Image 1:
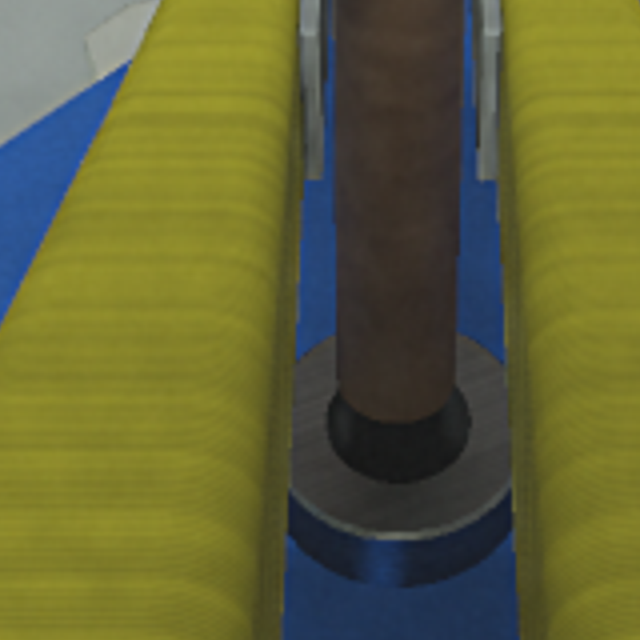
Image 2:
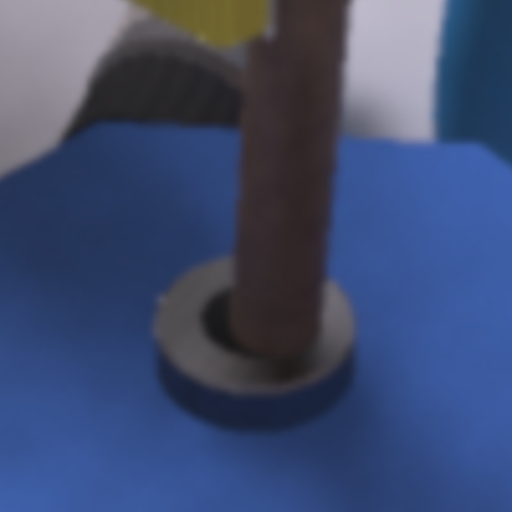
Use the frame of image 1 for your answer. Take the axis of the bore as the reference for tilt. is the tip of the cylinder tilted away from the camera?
no

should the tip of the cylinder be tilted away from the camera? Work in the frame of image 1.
yes

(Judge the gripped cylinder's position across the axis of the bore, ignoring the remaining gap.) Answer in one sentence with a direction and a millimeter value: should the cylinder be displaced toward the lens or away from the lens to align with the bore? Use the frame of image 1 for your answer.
It should be displaced 3.0 mm toward the lens.
